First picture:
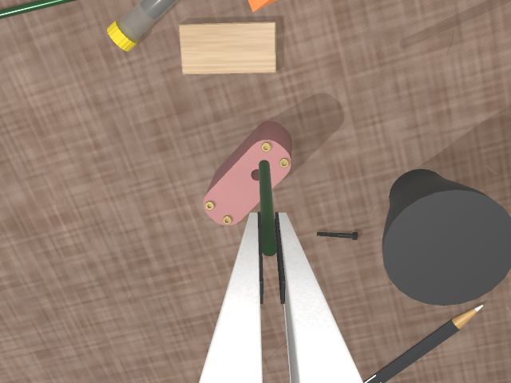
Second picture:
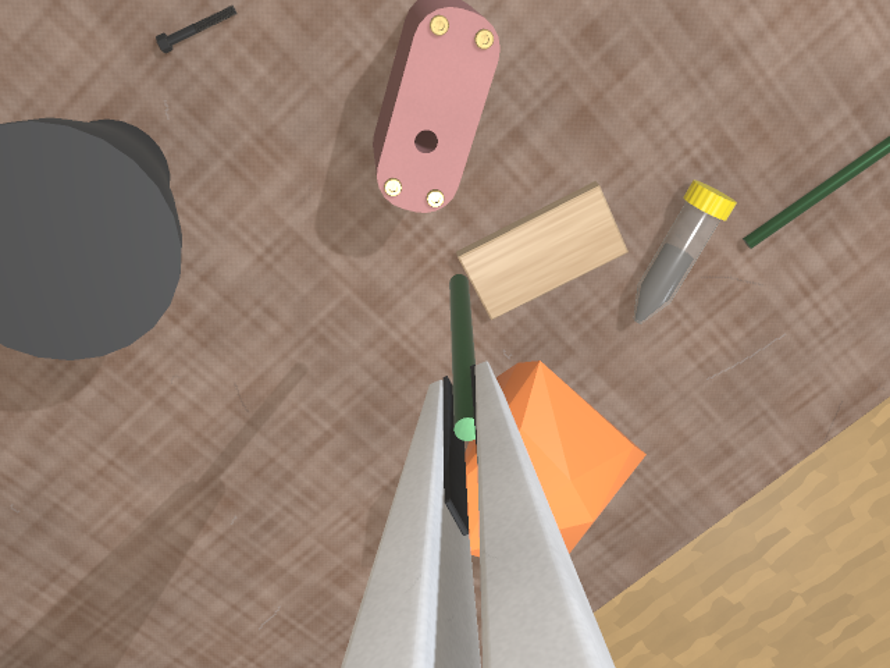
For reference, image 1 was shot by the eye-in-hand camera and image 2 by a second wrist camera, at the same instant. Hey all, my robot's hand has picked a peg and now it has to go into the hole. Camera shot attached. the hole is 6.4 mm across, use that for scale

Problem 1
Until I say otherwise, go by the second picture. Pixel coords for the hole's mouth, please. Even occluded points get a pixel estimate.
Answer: [426, 141]
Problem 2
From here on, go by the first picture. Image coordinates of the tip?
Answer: [264, 165]
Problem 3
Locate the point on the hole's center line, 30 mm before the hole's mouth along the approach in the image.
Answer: [252, 197]
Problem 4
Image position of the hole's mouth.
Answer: [257, 175]
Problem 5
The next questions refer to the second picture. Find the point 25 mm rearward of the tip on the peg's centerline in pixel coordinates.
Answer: [461, 326]
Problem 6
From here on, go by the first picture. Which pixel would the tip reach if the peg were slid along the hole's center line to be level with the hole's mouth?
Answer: [269, 133]
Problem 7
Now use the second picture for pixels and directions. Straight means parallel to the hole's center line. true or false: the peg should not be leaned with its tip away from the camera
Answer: true
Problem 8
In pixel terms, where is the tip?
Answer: [459, 283]
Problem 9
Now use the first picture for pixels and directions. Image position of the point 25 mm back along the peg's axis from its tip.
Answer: [265, 190]
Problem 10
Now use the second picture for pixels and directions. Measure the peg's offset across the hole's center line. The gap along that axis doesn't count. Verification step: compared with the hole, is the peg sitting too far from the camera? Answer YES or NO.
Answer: YES
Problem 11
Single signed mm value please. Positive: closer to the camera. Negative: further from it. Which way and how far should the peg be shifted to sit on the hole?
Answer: 22.8
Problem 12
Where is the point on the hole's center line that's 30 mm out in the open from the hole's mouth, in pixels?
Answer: [436, 170]
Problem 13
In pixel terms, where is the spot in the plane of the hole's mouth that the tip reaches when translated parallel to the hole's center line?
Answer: [439, 220]
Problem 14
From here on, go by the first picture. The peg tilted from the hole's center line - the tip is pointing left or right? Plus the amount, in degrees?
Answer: Left, 5°
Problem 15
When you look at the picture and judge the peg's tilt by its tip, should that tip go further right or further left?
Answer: The tip should go further right.
